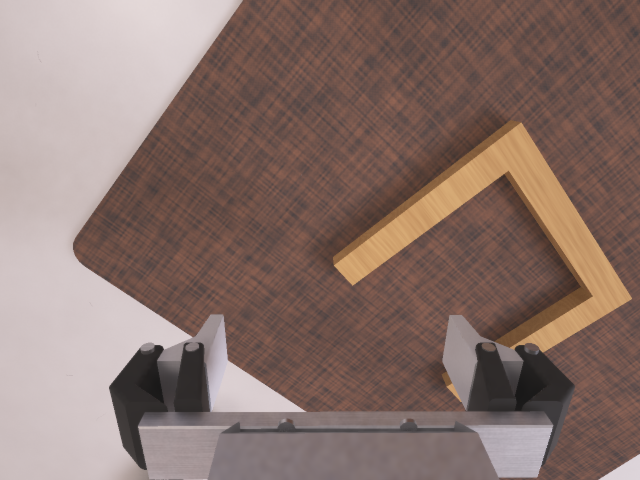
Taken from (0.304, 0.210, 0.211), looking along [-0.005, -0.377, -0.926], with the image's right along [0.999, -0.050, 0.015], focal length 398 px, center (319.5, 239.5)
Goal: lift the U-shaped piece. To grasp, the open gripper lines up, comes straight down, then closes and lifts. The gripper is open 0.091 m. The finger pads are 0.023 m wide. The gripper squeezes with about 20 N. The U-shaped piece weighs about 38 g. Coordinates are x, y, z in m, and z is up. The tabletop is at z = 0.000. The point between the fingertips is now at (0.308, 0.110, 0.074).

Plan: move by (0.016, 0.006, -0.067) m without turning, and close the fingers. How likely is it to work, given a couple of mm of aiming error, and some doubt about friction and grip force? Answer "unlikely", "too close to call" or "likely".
too close to call

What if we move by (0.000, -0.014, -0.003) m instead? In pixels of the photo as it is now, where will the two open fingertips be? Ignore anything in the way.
(231, 360) and (441, 360)

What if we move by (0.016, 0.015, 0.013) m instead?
(255, 324) and (501, 324)

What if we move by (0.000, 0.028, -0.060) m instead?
(241, 224) and (414, 225)

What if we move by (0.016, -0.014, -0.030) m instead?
(274, 324) and (457, 324)
